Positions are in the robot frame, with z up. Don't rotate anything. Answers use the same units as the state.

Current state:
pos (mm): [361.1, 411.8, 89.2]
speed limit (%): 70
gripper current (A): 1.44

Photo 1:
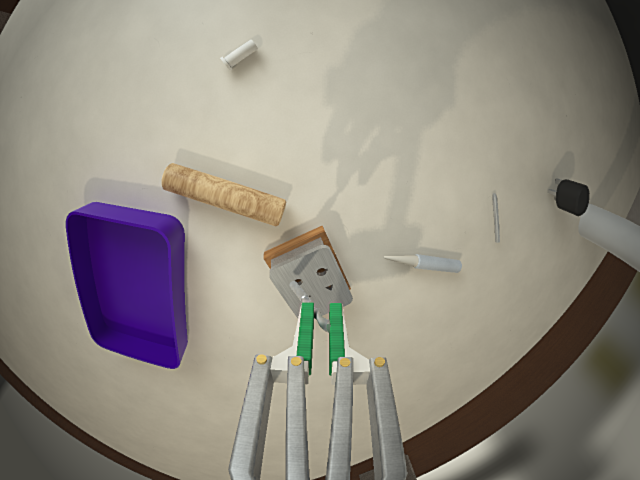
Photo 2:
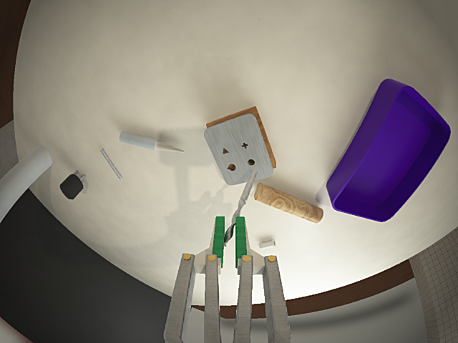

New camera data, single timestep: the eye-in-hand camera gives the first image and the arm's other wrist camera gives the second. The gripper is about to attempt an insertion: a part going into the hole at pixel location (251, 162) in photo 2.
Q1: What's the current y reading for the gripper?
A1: 411.8 mm
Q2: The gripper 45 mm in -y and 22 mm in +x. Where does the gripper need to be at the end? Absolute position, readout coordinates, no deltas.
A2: [383.1, 366.8, 89.2]
